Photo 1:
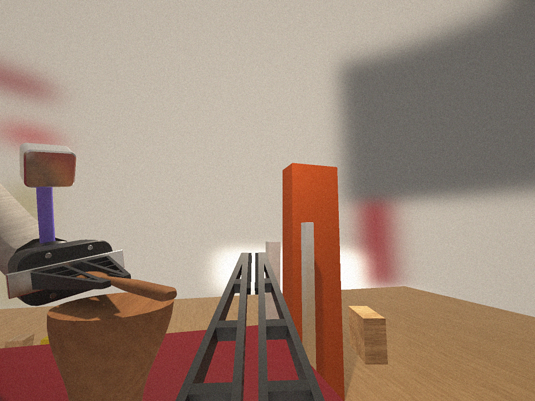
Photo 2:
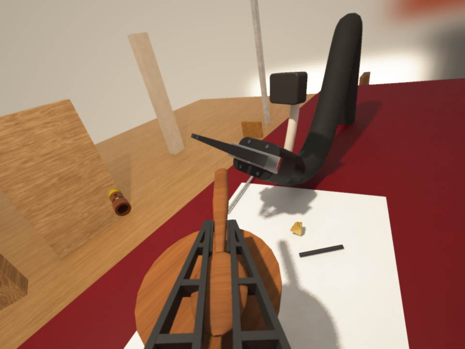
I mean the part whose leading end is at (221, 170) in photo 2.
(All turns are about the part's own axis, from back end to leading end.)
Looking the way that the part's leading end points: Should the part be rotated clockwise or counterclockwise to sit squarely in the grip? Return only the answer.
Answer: clockwise

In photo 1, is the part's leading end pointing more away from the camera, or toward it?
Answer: toward

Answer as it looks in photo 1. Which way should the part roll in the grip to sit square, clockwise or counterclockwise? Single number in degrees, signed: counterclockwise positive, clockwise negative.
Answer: 11

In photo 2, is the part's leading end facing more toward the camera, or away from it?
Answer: away

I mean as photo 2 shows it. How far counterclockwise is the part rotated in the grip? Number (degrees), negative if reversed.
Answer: 11

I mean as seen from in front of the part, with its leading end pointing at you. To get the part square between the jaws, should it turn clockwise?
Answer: no
